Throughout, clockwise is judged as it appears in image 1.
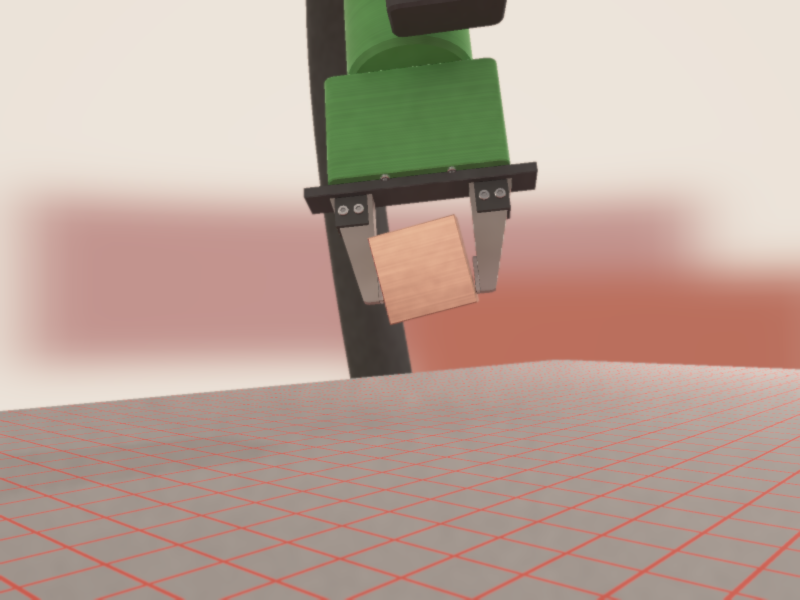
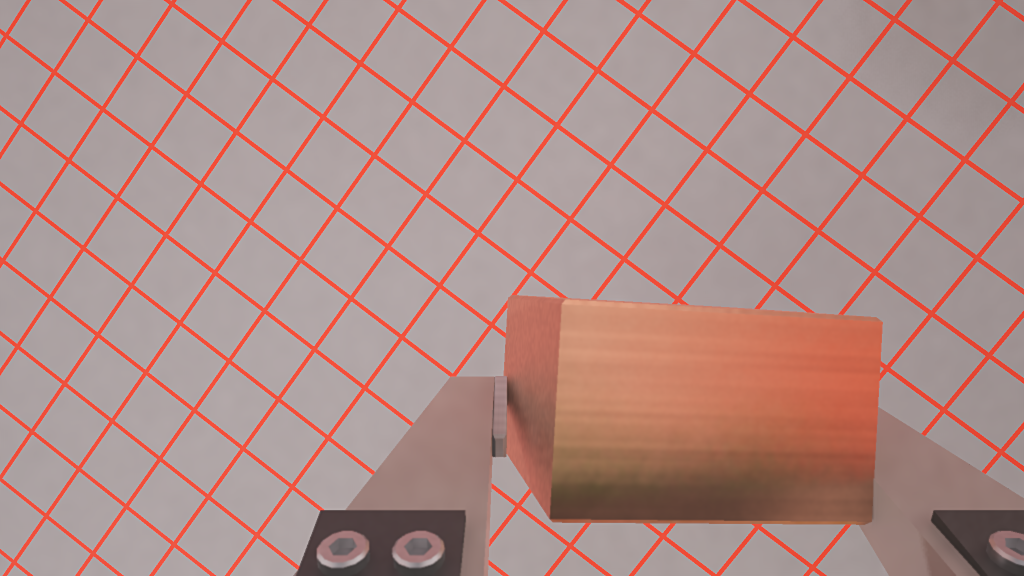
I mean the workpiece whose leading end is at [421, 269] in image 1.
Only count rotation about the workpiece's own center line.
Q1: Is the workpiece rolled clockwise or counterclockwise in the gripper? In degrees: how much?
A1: 9 degrees counterclockwise
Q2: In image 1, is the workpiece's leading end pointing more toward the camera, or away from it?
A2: toward
